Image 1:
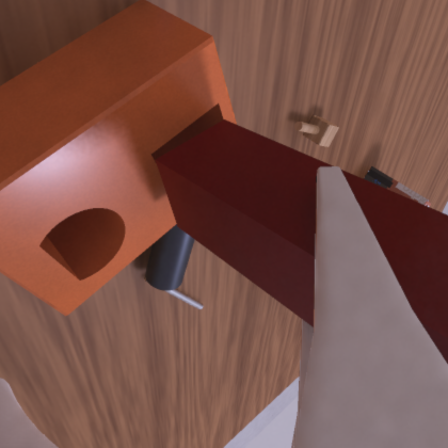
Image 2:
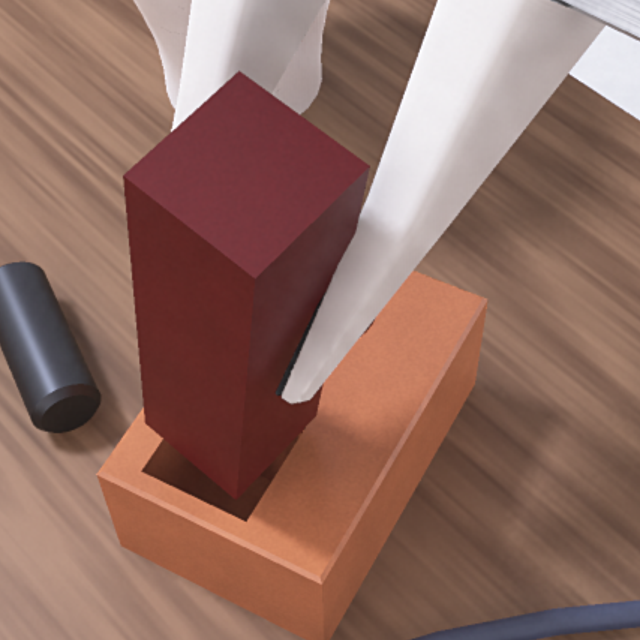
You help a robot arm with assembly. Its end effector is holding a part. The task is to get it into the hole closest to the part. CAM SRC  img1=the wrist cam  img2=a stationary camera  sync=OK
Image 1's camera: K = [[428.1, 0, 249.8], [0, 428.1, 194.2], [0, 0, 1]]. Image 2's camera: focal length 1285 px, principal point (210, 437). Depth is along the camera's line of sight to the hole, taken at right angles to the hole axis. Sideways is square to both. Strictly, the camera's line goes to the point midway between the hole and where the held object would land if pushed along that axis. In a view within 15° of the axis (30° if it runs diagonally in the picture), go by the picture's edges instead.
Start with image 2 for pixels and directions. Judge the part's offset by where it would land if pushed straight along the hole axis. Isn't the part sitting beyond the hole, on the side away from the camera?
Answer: Yes

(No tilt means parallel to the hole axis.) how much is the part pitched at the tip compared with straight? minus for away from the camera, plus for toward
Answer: -9°

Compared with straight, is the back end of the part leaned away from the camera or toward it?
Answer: Toward the camera

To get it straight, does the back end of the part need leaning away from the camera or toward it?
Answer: Away from the camera

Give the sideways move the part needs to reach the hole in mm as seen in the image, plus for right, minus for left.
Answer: -2.6 mm

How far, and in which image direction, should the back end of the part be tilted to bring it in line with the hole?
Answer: 5° to the left

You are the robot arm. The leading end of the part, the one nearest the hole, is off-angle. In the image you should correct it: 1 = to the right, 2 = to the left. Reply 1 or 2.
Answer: 1

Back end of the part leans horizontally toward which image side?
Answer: Right

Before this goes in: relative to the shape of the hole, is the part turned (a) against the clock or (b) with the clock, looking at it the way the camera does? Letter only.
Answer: b
